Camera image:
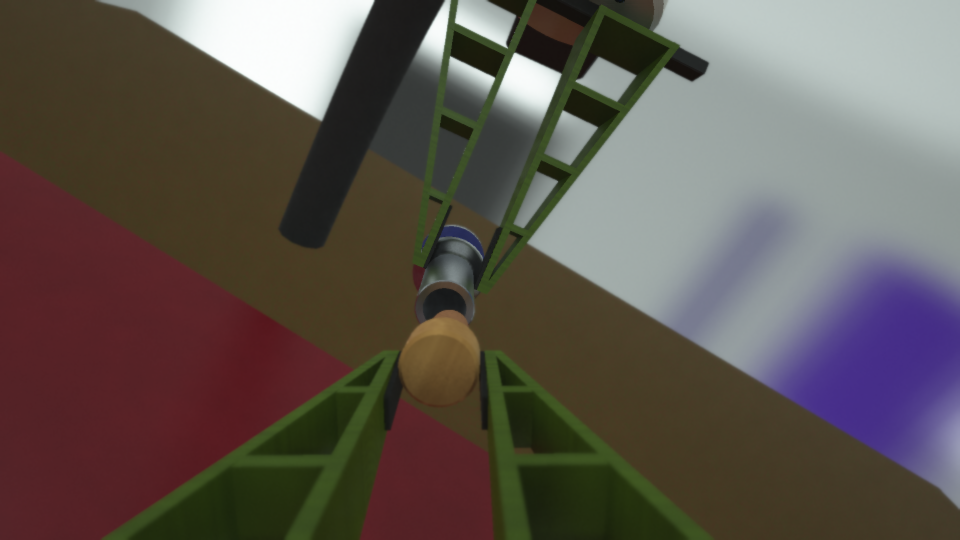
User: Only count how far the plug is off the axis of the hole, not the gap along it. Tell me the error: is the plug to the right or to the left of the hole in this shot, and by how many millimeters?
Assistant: To the right, 2.4 millimeters
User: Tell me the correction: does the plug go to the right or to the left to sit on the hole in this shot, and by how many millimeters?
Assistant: To the left, 2.4 millimeters
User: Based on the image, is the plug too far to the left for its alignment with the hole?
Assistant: No
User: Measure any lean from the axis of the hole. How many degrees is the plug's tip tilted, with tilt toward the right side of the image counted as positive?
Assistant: 2.7°
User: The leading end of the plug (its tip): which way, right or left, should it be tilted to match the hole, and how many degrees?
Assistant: Left, 2.7°
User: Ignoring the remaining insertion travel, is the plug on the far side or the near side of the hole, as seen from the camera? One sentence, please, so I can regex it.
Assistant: It is on the far side.
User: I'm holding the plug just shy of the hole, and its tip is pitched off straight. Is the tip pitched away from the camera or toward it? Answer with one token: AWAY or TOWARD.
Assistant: AWAY
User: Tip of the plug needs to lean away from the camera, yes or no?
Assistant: No
